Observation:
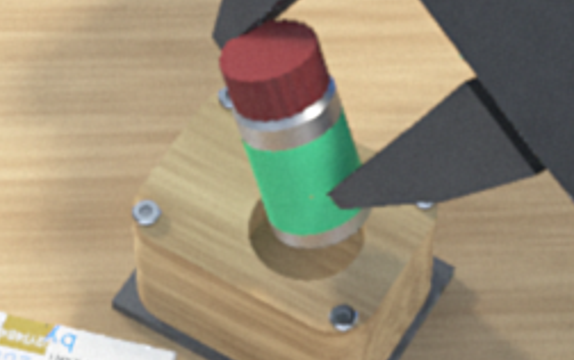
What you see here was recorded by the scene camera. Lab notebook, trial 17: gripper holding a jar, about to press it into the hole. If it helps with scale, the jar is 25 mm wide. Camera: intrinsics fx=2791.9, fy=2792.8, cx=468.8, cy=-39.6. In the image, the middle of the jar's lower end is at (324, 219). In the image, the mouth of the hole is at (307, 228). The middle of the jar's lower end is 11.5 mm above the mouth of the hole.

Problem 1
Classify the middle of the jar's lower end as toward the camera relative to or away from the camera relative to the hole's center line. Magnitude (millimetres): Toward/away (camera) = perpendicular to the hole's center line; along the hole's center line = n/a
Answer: Toward, 3.9 mm

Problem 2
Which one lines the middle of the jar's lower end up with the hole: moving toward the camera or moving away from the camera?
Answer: Away

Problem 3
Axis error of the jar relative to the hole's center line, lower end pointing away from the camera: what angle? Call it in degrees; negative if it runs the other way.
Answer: -21

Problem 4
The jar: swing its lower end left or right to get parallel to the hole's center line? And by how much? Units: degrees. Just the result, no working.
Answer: Left, 16 deg

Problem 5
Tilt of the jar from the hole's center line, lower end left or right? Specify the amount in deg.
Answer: Right, 16 deg

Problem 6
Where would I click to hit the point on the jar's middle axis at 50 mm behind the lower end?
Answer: (269, 55)

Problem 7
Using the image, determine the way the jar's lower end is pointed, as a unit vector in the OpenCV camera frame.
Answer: [0.23, 0.81, 0.54]

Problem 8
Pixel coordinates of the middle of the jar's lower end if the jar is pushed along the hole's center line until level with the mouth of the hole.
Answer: (323, 243)
